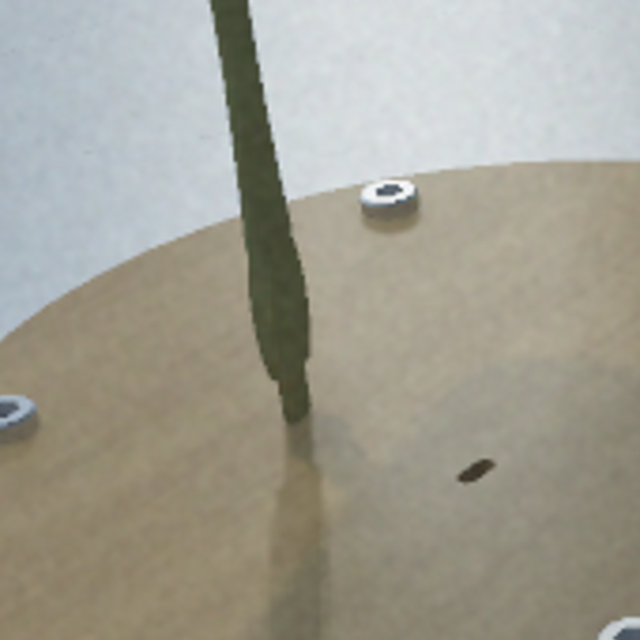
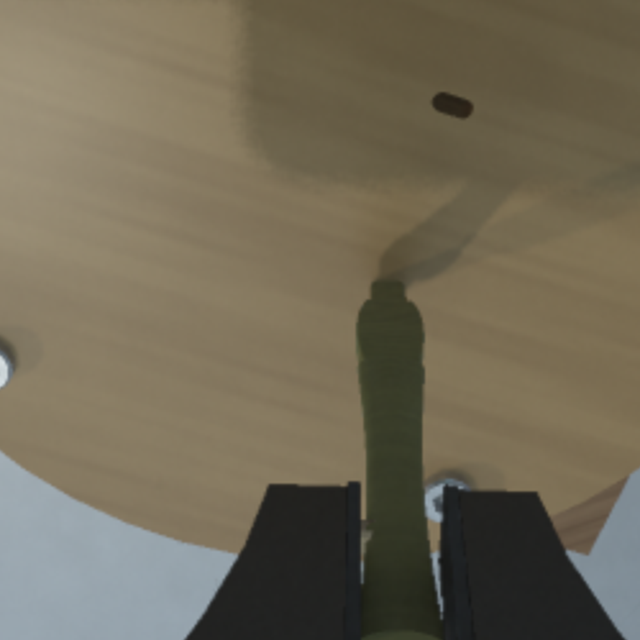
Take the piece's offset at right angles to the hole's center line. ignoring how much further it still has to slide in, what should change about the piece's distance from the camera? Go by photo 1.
make it closer
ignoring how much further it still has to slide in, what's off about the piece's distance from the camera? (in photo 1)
it's too far
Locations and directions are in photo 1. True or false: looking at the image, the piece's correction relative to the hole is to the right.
True
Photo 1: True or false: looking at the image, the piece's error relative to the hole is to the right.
False
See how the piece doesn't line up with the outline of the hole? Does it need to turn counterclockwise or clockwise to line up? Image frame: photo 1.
clockwise
